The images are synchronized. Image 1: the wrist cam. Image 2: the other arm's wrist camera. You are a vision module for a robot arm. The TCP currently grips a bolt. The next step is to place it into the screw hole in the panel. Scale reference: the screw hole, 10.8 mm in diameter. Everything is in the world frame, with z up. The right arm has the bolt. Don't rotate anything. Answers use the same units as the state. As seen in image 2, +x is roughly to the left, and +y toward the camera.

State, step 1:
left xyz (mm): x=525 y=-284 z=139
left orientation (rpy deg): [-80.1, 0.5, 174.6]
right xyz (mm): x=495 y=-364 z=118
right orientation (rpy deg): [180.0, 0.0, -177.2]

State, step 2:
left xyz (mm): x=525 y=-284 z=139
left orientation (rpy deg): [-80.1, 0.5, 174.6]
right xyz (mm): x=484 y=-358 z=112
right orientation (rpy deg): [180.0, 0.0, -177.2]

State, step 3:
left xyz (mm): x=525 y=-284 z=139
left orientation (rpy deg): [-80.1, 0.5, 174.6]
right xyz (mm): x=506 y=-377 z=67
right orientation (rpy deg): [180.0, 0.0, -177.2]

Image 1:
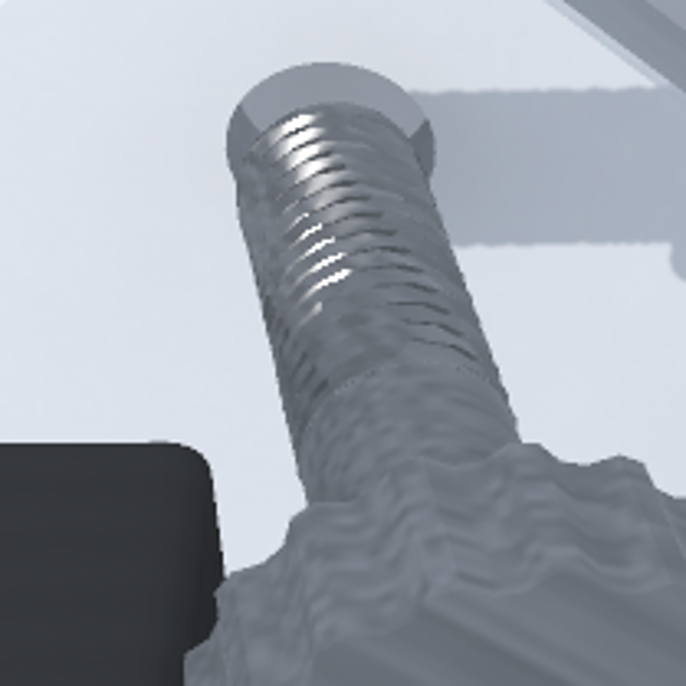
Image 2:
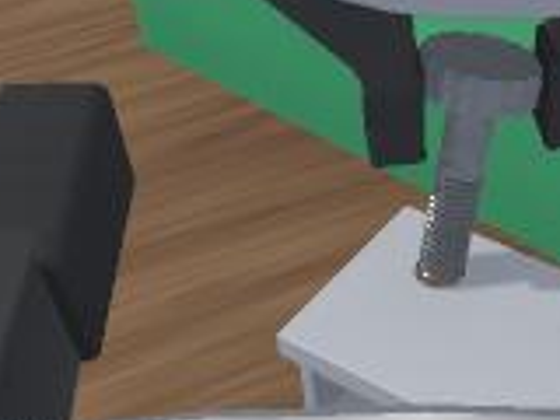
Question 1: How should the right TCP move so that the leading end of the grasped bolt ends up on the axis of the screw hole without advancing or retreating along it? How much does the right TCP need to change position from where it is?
x=0 y=-1 z=0
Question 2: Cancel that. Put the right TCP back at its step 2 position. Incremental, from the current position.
x=-22 y=19 z=45
